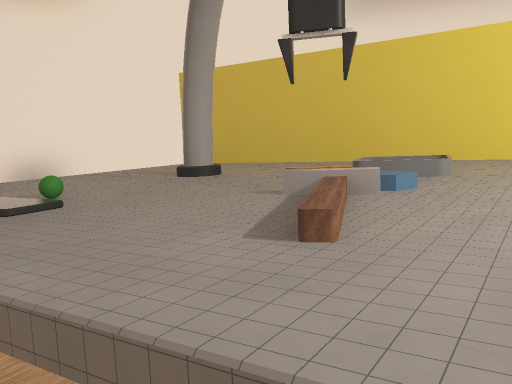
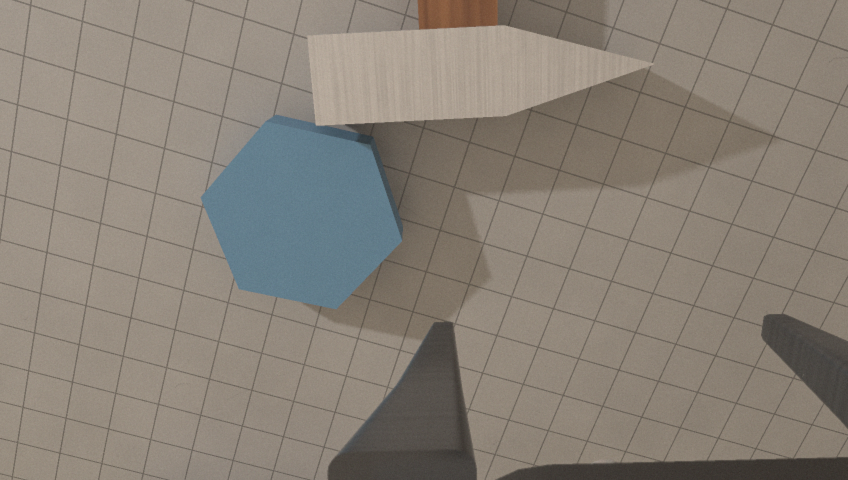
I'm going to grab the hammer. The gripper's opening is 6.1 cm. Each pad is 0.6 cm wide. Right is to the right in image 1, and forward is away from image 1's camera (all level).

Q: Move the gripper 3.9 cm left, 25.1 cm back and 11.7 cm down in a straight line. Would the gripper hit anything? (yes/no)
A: no
